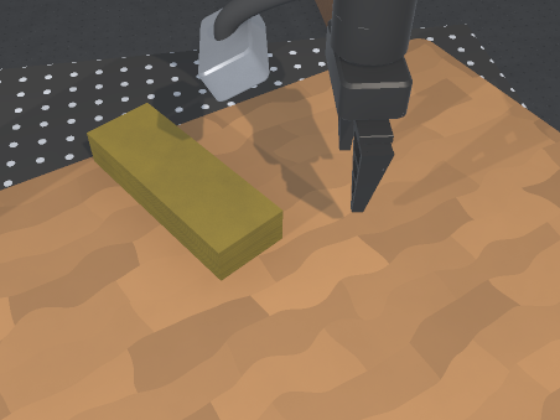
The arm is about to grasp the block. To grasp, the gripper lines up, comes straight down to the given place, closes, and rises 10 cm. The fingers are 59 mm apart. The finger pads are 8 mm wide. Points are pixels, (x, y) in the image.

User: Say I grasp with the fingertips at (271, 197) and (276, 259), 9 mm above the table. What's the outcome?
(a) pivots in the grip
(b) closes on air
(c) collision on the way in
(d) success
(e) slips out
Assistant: e
